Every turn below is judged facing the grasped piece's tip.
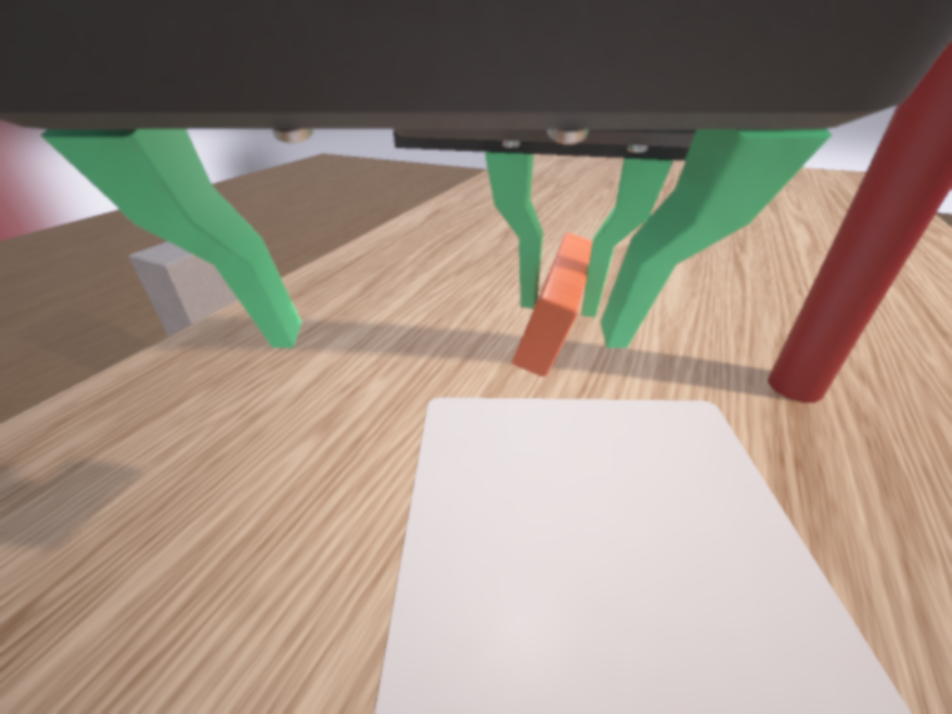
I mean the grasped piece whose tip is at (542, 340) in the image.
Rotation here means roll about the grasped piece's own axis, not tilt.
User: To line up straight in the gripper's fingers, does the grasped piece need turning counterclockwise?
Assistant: yes
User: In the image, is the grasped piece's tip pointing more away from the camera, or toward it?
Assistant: toward
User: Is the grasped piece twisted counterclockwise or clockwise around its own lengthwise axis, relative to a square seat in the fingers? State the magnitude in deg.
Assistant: 16° clockwise
